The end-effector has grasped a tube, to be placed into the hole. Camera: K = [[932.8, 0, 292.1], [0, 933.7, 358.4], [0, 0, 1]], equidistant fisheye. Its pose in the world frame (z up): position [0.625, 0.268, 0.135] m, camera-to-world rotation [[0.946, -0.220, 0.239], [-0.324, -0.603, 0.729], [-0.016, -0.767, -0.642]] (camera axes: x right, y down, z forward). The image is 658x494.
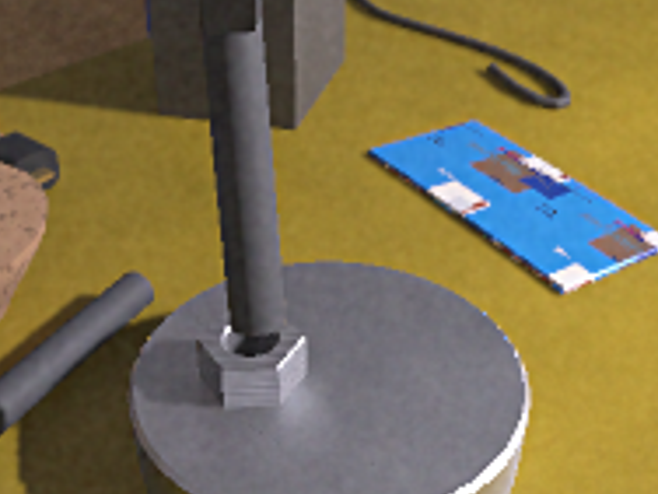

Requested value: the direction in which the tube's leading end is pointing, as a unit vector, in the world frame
[-0.04, -0.29, -0.96]
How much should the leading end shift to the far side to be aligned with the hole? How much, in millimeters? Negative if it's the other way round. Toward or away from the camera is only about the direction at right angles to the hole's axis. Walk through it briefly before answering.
Leading end at (258, 325), hole at (250, 337)
Gap along the axis ≈ 12.0 mm
Pushed straight in, it lands at (260, 378)
Its miss has a component of 41.2 px to the near side
Scale that way ≈ 3.51 px/mm
Offset = 41.2 / 3.51 = 11.7 mm
=> 11.7
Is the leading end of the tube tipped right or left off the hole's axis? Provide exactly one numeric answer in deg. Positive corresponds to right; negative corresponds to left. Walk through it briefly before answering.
Leading end at (258, 325)
30 mm back along its center line: (242, 150)
If it were straight, that would be at (250, 168)
The difference has a component of 7.7 px left
At about 6.44 px/mm, that's 7.7 / 6.44 = 1.2 mm
Its rear end leans asin(1.2 / 30) = 2° that way, so its leading end points right
=> 2
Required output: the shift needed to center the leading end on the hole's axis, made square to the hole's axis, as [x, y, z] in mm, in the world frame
[1.7, 11.7, 0.0]
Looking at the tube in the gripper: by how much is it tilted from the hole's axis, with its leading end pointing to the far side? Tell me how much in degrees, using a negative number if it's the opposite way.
-17
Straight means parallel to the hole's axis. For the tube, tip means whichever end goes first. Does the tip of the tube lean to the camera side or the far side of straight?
It leans to the camera side, by 17°.
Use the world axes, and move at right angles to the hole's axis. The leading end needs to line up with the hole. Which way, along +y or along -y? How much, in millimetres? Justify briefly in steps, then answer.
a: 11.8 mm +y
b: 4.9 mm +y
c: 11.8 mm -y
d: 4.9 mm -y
Move right ≈ -1.5 mm, along [0.97, -0.26, 0.00]
Move to the far side ≈ 11.8 mm, along [0.26, 0.97, 0.00]
y: -1.5 × -0.26 + 11.8 × 0.97 = 11.8 mm
=> a
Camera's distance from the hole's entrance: 17.5 cm
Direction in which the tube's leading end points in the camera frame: [0.07, 0.91, 0.40]
